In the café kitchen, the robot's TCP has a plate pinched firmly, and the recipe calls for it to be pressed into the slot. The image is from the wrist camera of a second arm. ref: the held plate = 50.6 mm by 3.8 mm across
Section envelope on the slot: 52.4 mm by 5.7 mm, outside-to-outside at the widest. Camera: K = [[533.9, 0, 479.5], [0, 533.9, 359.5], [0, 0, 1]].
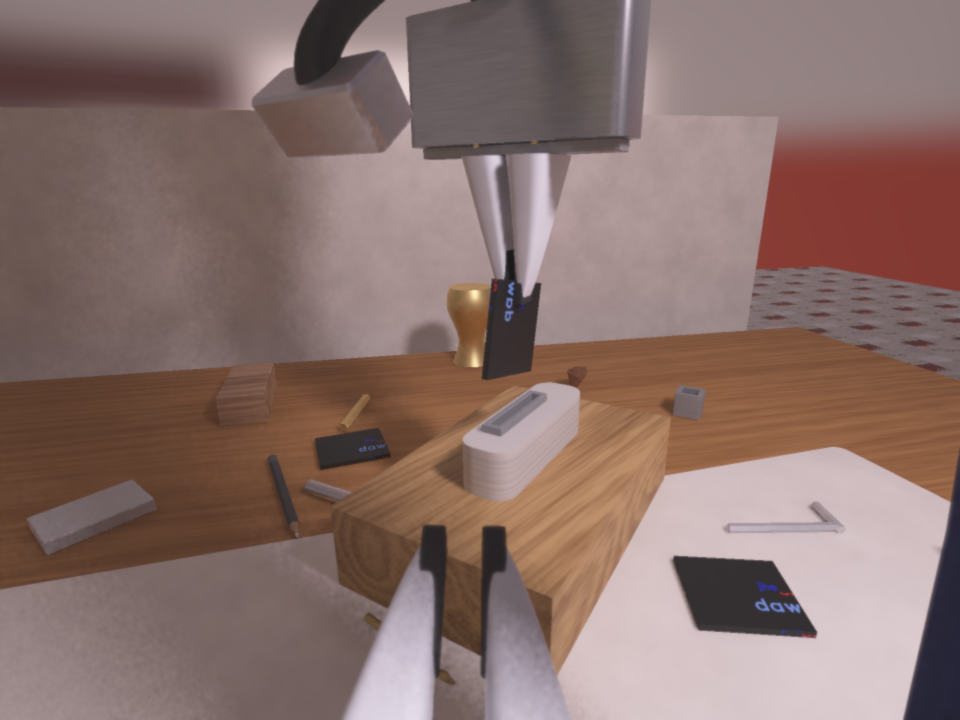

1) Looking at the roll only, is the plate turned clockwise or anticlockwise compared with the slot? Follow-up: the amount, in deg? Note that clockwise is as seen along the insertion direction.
Clockwise, 2 deg
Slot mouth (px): (516, 407)
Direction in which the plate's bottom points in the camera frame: [-0.10, 0.98, 0.16]
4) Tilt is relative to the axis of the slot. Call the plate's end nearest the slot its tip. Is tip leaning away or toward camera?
toward
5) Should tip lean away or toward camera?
away
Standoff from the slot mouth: 19 mm
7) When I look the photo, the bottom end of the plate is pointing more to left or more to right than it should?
left
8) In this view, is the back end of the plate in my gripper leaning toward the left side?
No
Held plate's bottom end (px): (507, 375)
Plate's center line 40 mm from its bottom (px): (515, 306)
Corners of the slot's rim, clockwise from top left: (489, 423), (532, 392), (540, 394), (498, 425)
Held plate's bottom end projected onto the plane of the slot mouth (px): (507, 405)
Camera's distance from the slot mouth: 31.6 cm
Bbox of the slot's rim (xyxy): [489, 392, 540, 425]
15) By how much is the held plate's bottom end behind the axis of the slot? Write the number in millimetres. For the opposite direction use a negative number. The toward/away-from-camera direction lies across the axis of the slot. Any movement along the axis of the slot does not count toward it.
3
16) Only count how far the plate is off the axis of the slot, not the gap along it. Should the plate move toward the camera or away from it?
toward
